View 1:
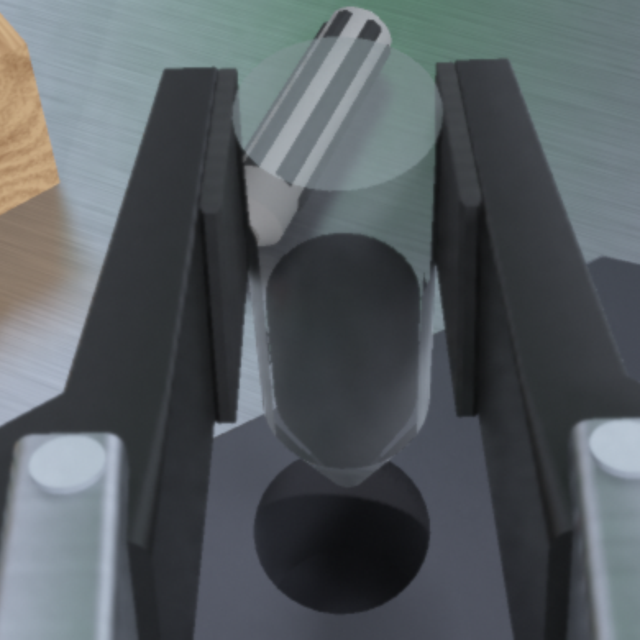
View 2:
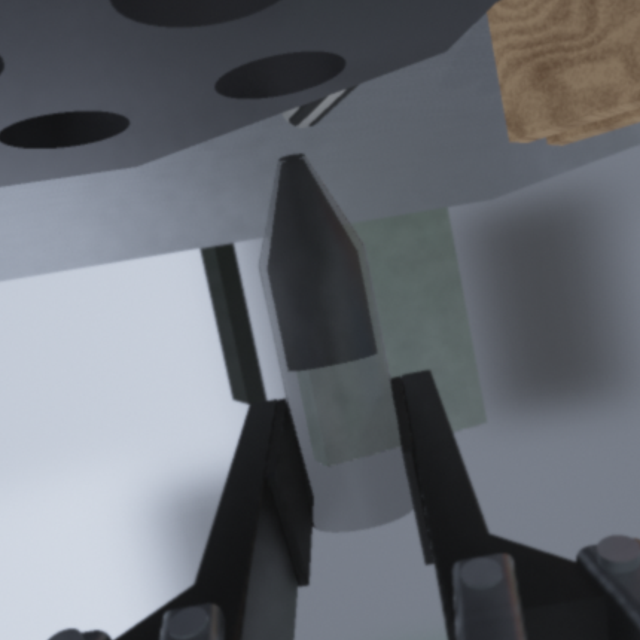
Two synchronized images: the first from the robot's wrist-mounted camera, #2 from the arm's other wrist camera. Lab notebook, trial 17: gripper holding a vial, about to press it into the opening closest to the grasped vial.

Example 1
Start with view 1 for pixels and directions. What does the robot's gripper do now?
It's lined up and straight, so guide it straight in.
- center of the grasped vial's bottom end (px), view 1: (347, 469)
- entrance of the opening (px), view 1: (341, 527)
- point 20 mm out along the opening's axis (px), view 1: (338, 449)
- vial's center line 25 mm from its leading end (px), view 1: (344, 358)
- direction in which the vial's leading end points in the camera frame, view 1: [0.02, 0.71, 0.70]
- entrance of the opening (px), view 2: (280, 76)
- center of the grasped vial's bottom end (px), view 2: (291, 157)
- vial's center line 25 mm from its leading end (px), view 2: (319, 295)
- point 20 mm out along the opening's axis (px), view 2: (303, 191)
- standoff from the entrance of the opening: 1.37 cm
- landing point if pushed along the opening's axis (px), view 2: (275, 79)
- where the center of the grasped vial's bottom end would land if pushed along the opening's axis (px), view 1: (349, 521)
